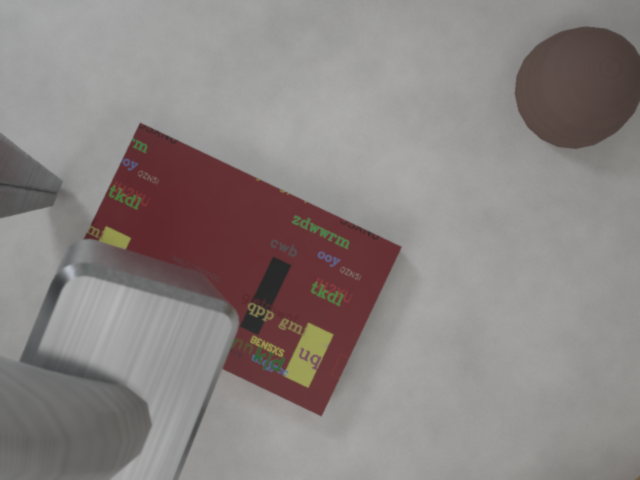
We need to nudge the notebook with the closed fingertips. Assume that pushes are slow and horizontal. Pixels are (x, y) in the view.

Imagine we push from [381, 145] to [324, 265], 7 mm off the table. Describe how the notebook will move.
It slides, and turns clockwise by about 15° (seen from above).

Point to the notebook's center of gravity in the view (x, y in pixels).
[232, 268]
